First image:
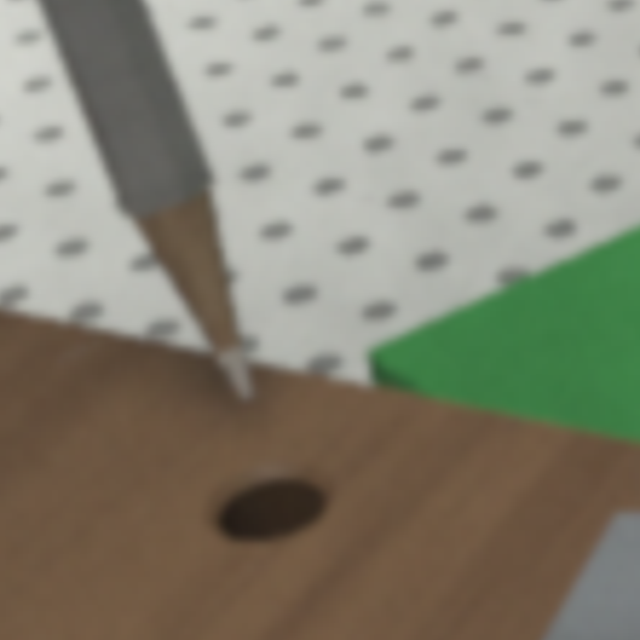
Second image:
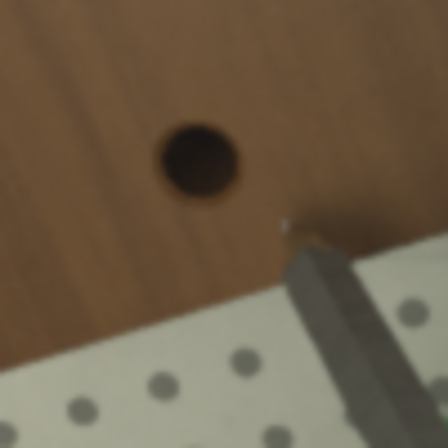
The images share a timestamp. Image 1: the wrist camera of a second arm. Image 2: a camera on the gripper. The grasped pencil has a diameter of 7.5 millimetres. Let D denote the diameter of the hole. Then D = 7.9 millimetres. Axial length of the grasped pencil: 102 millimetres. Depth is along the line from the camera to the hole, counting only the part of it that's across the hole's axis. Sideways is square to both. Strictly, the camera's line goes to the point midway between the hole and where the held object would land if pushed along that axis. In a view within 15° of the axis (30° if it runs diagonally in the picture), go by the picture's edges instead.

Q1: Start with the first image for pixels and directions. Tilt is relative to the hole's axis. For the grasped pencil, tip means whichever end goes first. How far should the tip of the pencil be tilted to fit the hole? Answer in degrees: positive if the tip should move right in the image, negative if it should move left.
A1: -9°

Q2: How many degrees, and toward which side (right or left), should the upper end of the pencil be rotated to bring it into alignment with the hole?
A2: 9° to the right

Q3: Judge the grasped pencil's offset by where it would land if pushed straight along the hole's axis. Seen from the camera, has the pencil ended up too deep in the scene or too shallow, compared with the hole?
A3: Too deep

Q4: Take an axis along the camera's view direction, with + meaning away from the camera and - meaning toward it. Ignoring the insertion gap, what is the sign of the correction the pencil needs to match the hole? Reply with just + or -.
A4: -

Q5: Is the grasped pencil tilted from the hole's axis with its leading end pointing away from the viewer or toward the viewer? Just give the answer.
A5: toward

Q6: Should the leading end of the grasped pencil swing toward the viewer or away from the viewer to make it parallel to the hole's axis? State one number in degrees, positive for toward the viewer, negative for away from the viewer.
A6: -18
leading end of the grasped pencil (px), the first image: (247, 396)
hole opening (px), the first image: (269, 501)
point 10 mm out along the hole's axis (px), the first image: (246, 388)
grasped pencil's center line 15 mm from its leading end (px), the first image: (176, 216)
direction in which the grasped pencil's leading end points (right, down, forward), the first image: [0.31, 0.93, 0.19]
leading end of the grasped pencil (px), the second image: (286, 221)
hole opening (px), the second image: (198, 164)
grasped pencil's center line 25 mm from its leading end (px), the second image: (337, 313)
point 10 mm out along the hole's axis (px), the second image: (178, 197)
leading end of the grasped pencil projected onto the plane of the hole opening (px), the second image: (289, 212)
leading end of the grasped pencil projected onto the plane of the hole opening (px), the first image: (253, 423)
